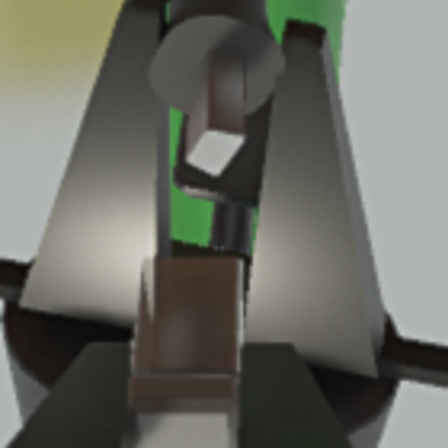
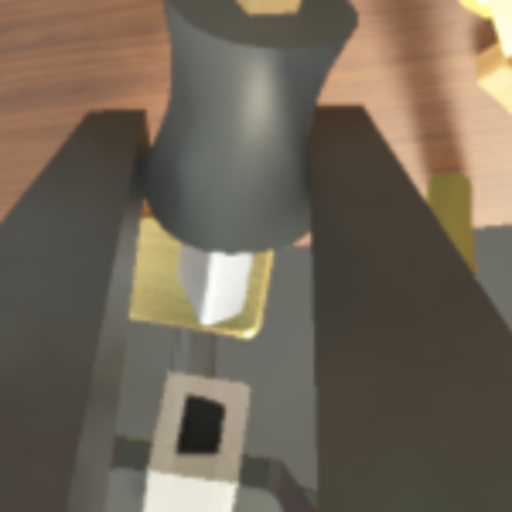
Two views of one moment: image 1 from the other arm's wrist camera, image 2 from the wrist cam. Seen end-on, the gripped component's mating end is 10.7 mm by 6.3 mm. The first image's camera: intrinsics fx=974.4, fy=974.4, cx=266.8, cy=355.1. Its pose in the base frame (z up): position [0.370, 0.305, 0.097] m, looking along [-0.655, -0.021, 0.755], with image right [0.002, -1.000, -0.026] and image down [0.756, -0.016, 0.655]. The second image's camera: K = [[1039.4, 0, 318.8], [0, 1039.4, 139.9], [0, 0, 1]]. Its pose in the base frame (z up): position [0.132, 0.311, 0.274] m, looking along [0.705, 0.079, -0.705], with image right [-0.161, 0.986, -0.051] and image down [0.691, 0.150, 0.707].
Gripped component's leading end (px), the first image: (213, 151)
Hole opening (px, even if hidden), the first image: (195, 300)
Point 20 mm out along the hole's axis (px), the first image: (200, 199)
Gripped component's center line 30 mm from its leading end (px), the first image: (218, 16)
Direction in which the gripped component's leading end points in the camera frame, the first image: [0.00, 0.88, -0.48]
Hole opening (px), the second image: (201, 426)
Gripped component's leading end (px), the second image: (210, 295)
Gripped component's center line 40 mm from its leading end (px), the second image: (252, 30)
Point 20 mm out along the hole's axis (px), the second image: (214, 346)
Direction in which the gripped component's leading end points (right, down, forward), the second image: [-0.17, 0.82, 0.54]
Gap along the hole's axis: 30.4 mm
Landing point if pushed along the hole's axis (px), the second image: (191, 422)
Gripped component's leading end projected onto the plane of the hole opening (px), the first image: (206, 298)
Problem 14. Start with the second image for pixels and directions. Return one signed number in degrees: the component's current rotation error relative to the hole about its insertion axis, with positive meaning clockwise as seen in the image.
-28
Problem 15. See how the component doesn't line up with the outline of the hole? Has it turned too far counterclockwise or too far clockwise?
counterclockwise
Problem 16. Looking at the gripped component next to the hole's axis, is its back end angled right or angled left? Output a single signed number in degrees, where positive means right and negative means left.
0
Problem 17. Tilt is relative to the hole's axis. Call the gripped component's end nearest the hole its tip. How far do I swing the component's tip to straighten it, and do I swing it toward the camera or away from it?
8°, away from the camera
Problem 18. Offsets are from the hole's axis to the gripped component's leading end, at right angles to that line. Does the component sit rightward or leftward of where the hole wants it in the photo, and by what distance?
Leftward, 1.6 mm
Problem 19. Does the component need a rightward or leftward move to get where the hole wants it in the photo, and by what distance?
Rightward, 1.6 mm
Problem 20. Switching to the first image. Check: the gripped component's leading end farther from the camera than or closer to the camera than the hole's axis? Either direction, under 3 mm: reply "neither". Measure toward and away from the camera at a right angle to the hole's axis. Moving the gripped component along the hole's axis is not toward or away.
neither
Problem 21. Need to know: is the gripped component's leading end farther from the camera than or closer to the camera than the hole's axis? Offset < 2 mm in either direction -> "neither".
neither
